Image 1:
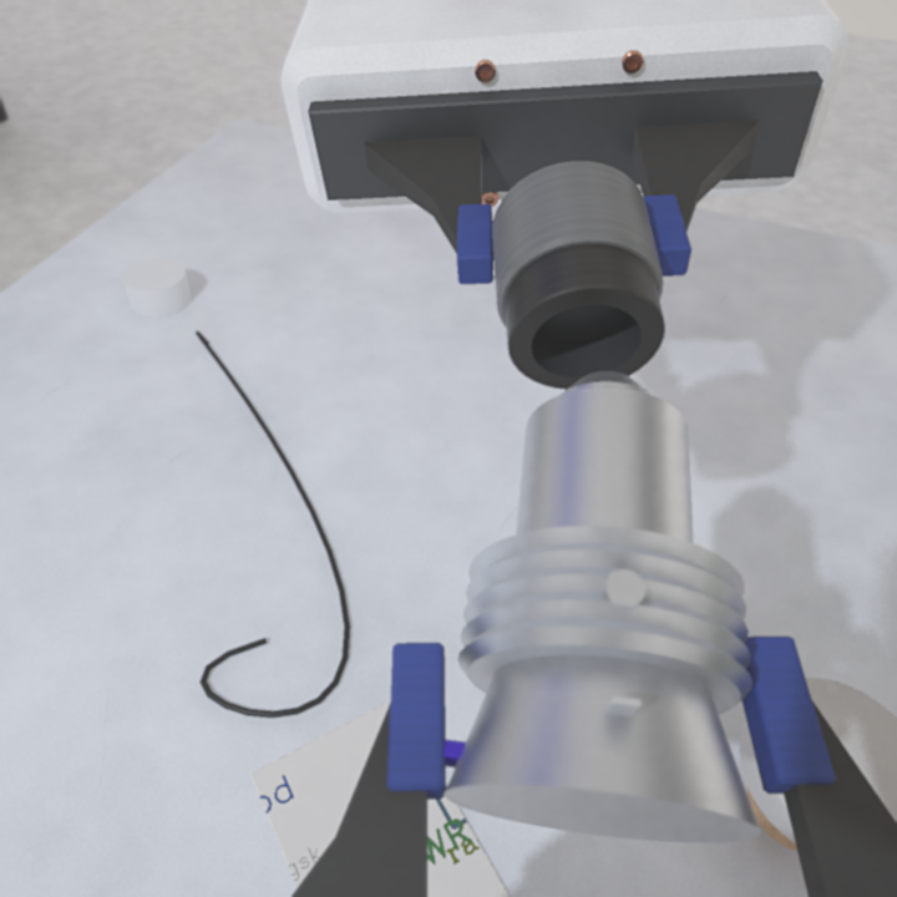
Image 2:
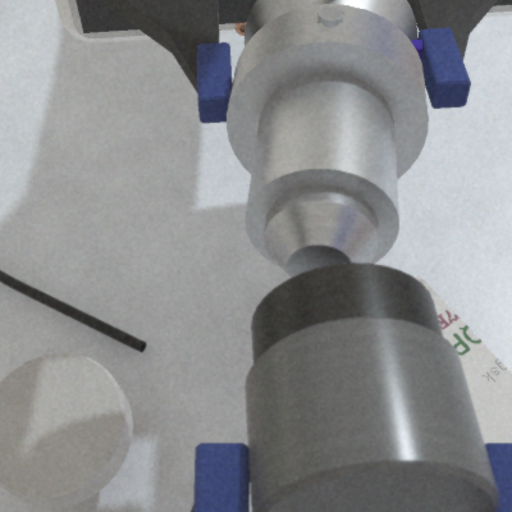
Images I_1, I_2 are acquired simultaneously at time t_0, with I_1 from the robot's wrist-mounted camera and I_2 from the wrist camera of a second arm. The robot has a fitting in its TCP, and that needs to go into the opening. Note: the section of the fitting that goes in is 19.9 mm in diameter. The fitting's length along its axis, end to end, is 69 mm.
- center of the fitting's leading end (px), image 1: (606, 390)
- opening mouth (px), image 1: (585, 343)
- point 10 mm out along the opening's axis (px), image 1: (592, 385)
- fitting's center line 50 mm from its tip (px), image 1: (599, 671)
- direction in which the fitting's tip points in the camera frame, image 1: [0.13, -0.84, 0.53]
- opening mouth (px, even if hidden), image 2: (341, 321)
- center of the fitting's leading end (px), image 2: (319, 267)
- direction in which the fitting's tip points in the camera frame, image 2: [-0.11, 0.72, -0.68]
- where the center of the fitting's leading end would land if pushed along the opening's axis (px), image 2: (327, 321)
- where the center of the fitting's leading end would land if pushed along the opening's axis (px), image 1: (598, 342)
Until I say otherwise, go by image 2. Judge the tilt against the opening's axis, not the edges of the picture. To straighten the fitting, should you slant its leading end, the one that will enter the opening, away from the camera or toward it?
away
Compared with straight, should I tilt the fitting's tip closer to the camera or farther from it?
Farther from the camera.
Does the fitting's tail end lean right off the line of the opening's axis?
yes
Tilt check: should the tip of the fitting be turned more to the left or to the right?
right
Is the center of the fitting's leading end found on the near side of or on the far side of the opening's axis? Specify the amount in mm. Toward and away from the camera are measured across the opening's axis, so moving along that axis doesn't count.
near side, 0.5 mm
